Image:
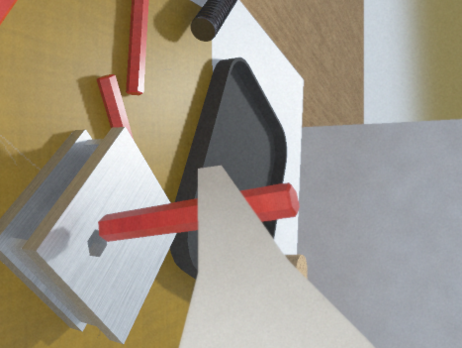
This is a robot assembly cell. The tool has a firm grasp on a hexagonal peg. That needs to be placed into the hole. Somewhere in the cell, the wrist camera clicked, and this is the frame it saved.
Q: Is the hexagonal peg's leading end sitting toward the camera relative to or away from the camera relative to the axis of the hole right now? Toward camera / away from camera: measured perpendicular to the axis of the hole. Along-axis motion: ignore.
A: toward
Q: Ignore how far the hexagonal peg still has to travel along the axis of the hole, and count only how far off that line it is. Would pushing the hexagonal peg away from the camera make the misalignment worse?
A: No
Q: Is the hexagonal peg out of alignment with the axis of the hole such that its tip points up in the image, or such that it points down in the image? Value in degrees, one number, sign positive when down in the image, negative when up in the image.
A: 11
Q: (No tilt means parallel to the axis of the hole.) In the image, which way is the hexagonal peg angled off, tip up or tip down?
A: Tip down
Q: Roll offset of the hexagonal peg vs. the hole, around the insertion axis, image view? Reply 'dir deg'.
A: cw 19
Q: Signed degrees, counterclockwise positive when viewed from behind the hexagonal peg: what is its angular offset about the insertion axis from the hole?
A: -19
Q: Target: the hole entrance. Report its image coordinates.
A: [97, 243]
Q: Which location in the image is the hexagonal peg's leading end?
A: [105, 228]
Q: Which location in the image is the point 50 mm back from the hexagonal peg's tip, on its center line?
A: [253, 205]
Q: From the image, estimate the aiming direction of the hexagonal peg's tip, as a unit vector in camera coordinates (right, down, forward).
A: [-0.84, 0.23, 0.50]
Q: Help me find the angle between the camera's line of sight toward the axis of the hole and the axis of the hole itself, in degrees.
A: 47°
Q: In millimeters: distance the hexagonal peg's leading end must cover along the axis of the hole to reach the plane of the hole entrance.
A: 7 mm
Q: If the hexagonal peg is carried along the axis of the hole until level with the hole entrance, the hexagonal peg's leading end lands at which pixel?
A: [89, 226]
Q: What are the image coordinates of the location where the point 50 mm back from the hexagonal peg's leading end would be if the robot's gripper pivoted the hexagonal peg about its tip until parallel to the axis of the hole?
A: [255, 245]
